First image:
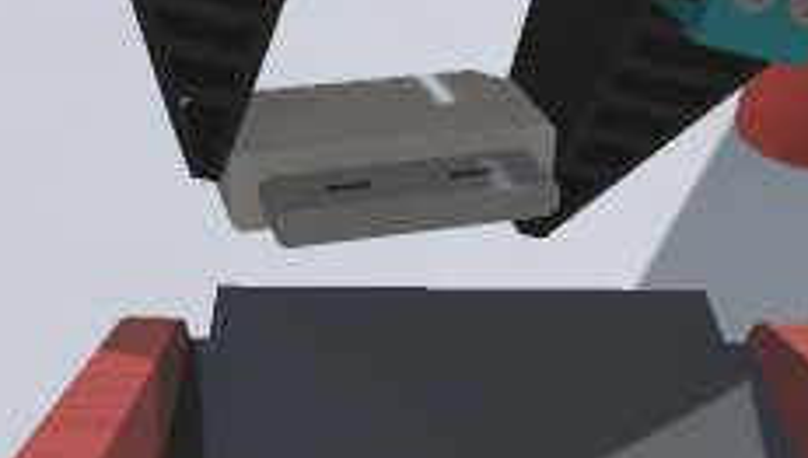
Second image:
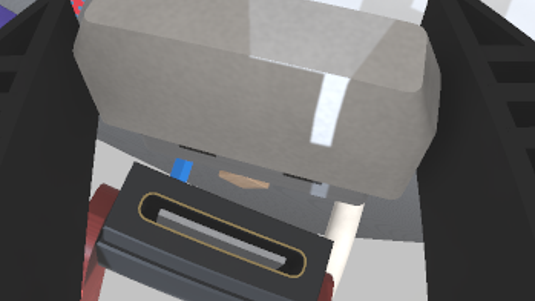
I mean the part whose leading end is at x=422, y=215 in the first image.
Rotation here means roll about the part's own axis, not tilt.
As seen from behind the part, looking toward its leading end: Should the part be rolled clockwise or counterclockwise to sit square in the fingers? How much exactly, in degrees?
17.6 degrees counterclockwise
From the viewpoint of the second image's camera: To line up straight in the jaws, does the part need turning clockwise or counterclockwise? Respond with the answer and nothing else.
Counterclockwise
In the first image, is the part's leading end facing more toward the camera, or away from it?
Toward
